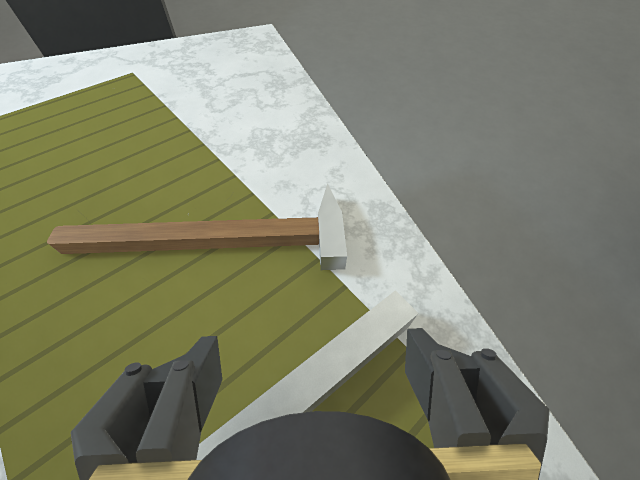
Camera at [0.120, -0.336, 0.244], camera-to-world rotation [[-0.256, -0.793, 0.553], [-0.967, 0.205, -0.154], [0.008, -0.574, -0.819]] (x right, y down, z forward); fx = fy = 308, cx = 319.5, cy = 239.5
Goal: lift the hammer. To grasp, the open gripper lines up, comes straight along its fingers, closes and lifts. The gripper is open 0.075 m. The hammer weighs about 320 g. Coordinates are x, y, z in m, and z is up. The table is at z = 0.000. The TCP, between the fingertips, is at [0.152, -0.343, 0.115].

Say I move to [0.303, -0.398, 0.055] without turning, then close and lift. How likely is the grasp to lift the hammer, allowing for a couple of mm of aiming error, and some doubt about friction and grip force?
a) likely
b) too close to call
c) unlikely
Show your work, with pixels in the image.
Open fingertips: [289, 183] and [375, 181]
Their height above the table: 0.055 m
Way in: clear.
Between the pads: nothing. They close 0.032 m to the side of it.
Answer: c

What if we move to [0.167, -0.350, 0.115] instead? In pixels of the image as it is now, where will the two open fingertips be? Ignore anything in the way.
[233, 319] and [406, 313]

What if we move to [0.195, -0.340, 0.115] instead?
[205, 270] and [363, 265]

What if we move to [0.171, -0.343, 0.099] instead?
[226, 328] and [381, 322]

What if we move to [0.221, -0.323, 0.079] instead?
[192, 269] and [315, 265]

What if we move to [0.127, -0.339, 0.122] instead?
[207, 431] and [428, 421]

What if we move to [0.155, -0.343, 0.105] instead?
[223, 358] and [395, 351]

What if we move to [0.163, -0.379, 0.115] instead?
[300, 311] and [469, 305]

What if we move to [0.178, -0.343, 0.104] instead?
[222, 311] and [378, 305]
